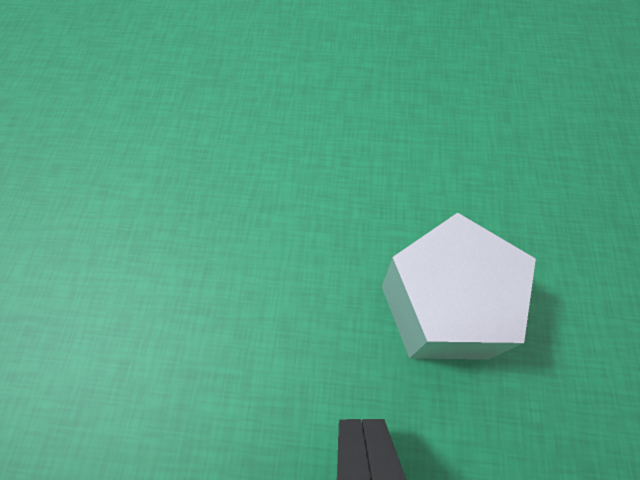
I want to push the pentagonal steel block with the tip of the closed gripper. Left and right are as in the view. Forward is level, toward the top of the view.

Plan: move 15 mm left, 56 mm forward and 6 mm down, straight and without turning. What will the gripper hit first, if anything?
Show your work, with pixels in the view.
Path of the gripper's tip: (361, 435) to (311, 260)
Height above the table: 15 mm to 9 mm
Nothing is in the way.
Answer: Nothing

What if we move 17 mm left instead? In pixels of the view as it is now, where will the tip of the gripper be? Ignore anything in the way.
(302, 435)
